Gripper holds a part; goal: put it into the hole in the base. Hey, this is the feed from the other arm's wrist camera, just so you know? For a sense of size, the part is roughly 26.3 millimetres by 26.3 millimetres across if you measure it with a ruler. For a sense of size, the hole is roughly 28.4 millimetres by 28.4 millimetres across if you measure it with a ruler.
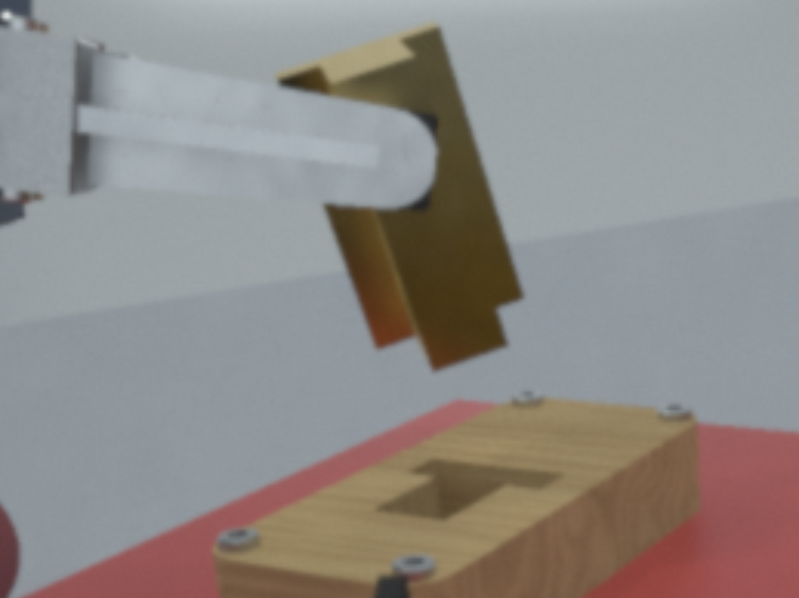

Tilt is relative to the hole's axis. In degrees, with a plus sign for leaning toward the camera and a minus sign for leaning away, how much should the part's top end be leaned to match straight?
-7°

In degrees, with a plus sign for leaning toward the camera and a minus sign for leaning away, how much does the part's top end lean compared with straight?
+7°

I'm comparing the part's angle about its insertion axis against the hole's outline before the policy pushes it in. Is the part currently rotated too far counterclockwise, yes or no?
Yes.

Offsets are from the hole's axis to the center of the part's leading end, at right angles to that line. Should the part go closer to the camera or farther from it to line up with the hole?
Farther

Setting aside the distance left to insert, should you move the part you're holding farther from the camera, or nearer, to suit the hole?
Farther

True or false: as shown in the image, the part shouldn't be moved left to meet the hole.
False

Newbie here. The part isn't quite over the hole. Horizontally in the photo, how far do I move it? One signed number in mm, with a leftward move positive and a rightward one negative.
+2.6 mm

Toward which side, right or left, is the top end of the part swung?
left

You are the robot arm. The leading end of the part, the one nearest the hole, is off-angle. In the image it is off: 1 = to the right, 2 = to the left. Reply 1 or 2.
1

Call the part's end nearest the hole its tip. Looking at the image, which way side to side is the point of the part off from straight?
Right
